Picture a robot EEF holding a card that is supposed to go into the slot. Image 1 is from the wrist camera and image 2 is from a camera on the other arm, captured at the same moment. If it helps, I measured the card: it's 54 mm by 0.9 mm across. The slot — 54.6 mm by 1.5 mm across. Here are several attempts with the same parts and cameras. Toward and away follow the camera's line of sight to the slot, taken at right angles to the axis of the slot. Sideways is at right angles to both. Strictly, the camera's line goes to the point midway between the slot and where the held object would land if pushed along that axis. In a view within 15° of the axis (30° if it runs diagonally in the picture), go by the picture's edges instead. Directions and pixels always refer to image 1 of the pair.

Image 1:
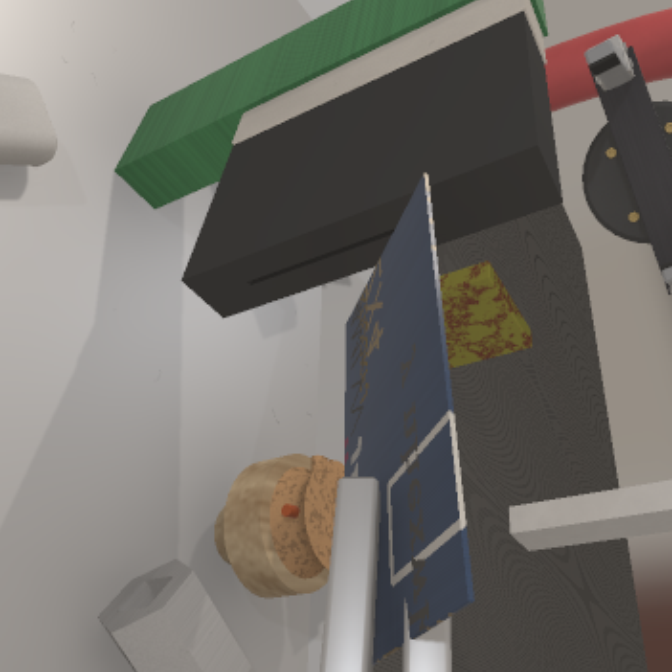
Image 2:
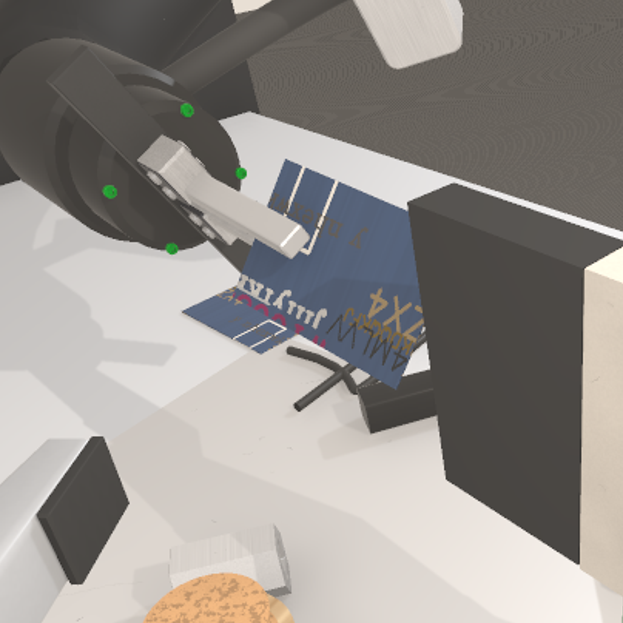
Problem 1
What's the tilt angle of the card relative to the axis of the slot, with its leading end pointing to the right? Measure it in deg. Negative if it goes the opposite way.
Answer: -7
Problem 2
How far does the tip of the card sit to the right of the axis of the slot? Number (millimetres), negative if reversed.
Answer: 12.1
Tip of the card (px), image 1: x=381, y=258
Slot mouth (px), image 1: x=332, y=253

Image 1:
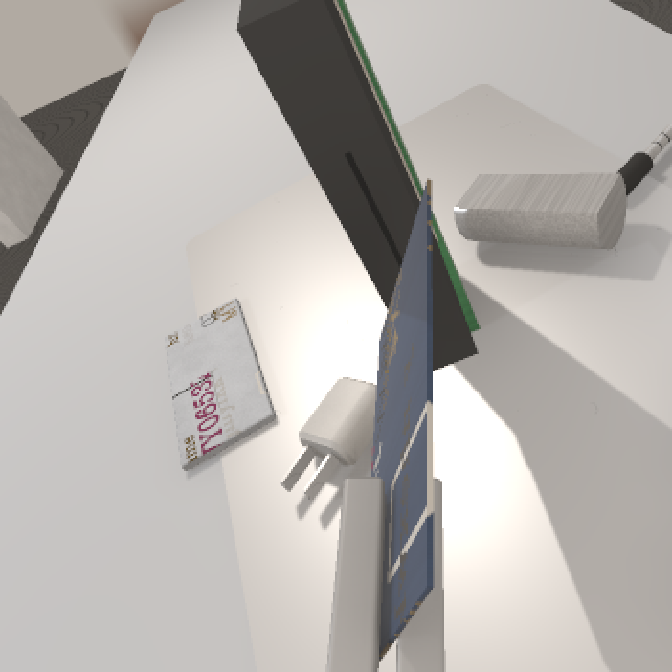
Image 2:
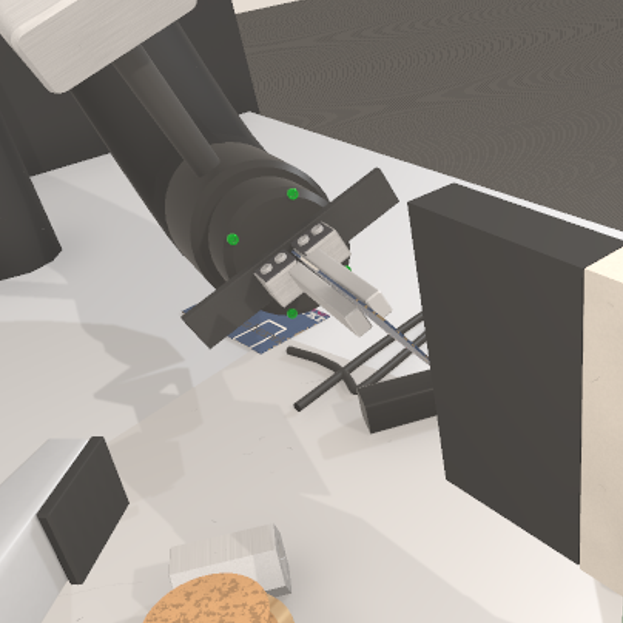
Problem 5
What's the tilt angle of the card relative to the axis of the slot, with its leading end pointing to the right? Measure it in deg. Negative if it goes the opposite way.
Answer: 12
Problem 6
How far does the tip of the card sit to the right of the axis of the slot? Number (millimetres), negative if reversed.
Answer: 0.7
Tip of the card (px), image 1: x=402, y=268
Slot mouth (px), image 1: x=393, y=248

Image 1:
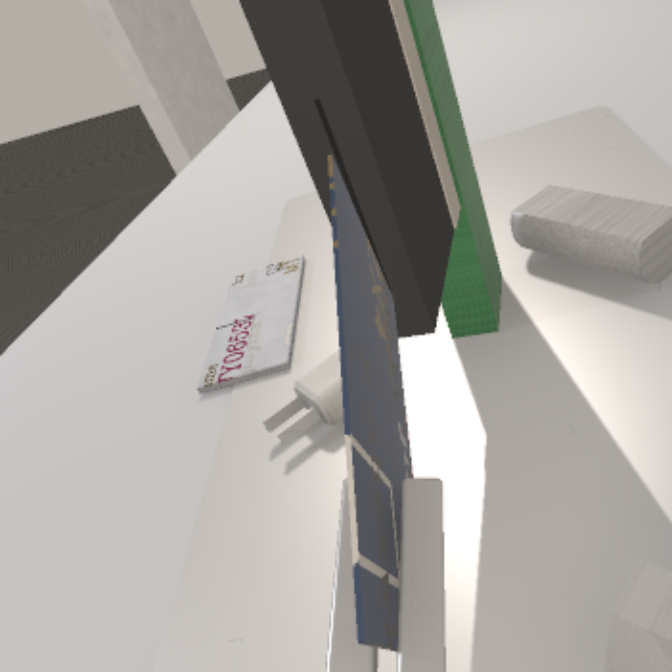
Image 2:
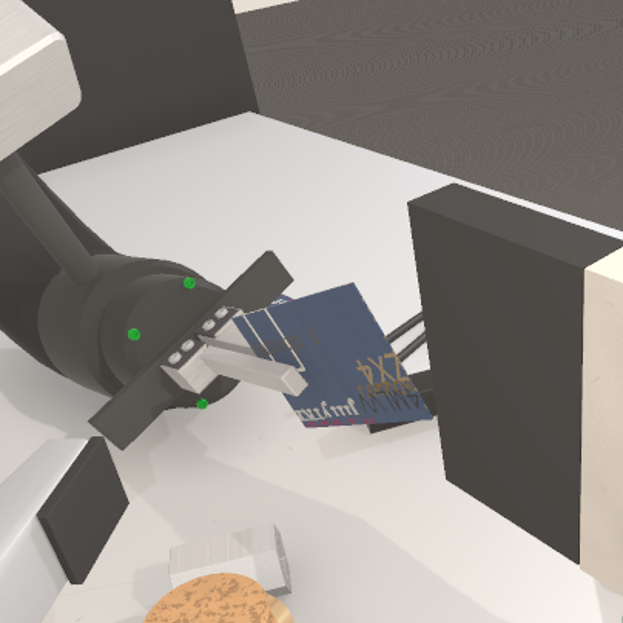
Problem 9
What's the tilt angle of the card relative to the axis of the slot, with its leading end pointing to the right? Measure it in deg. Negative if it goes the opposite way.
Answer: -22
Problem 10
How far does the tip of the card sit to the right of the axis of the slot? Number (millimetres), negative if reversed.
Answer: 5.2
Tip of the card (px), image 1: x=365, y=237
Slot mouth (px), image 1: x=356, y=204

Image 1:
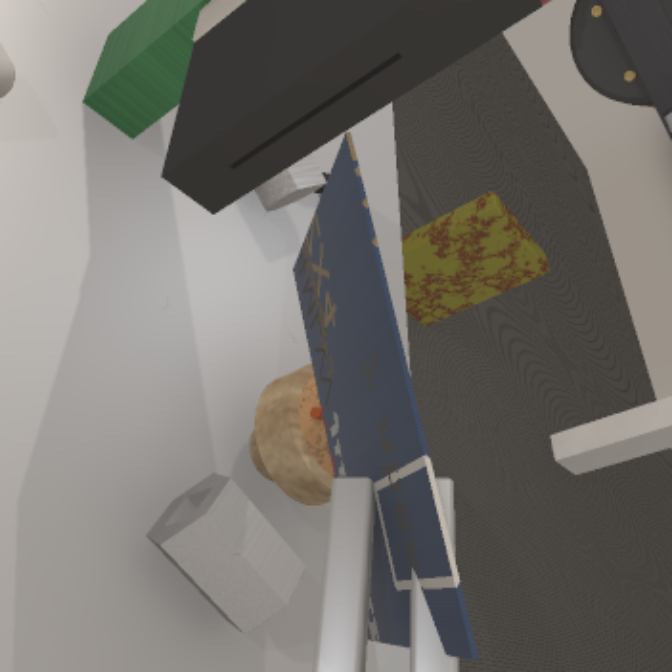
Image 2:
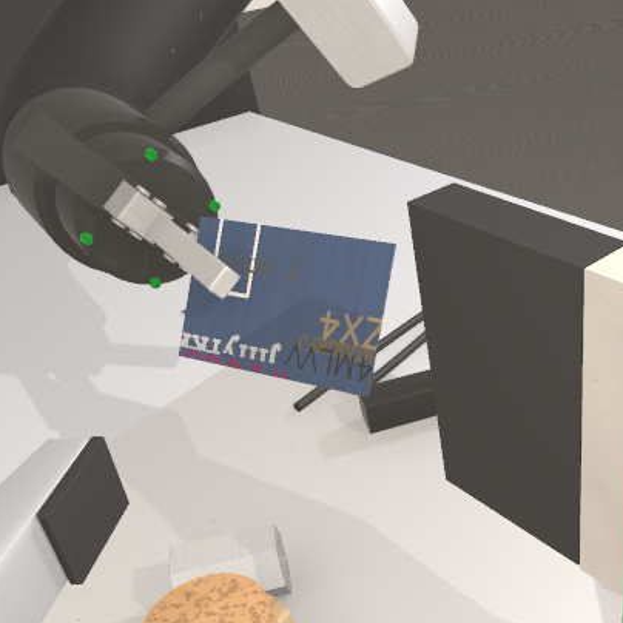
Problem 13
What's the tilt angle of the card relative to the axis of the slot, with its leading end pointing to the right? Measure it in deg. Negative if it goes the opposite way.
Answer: -13
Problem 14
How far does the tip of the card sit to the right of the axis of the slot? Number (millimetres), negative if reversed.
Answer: 2.8
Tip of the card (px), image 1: x=316, y=211
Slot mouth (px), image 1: x=309, y=115

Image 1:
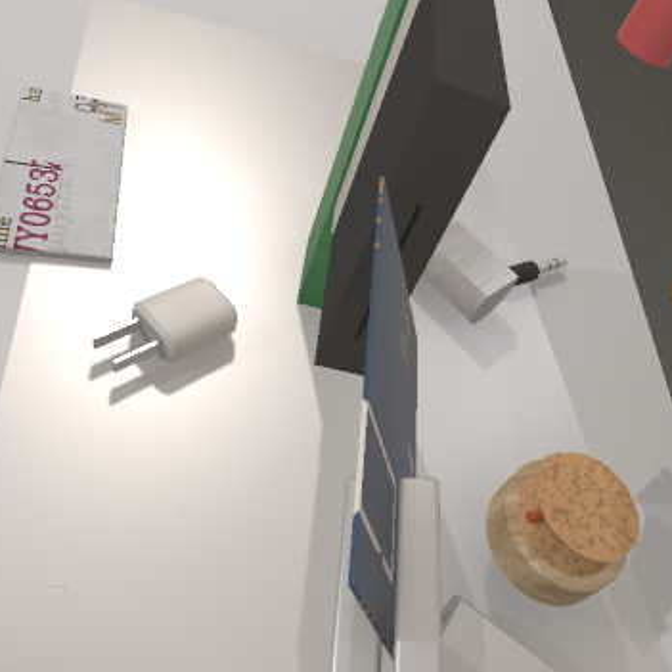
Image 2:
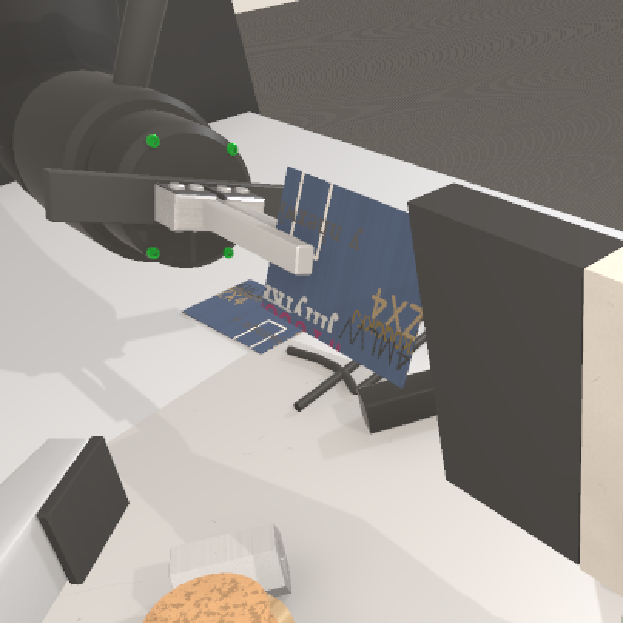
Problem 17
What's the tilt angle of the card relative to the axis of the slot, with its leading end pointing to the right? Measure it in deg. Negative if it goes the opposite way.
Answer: 0
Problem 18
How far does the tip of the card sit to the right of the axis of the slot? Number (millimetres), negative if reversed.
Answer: 4.2
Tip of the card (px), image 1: x=401, y=268
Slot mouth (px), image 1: x=384, y=280

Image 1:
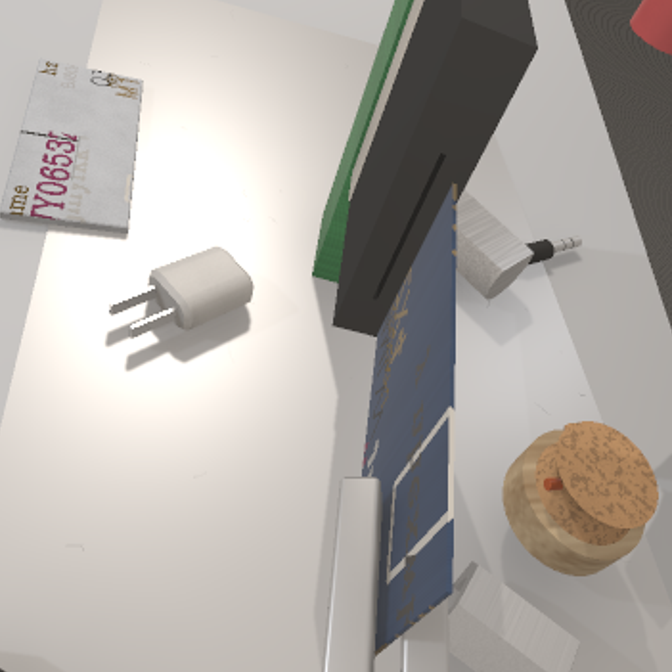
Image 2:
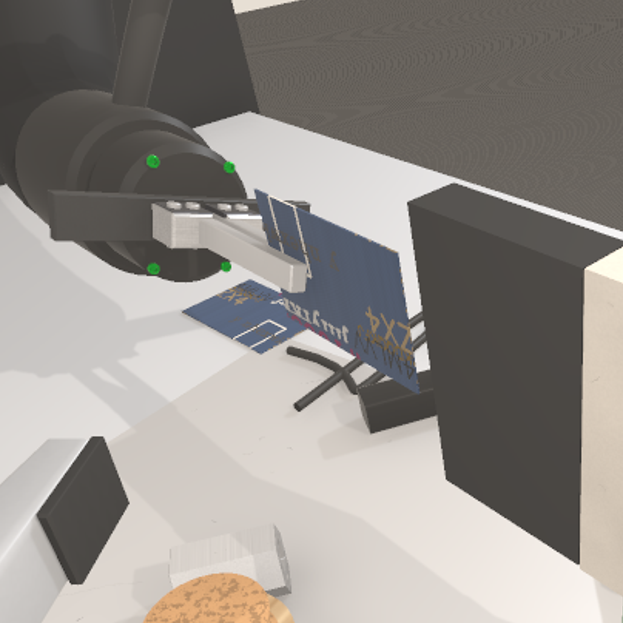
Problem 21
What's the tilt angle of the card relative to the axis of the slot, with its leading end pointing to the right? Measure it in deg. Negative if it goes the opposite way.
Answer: 1
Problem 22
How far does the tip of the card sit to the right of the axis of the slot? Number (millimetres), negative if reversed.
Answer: 2.1
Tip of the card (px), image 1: x=412, y=268
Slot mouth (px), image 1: x=405, y=234
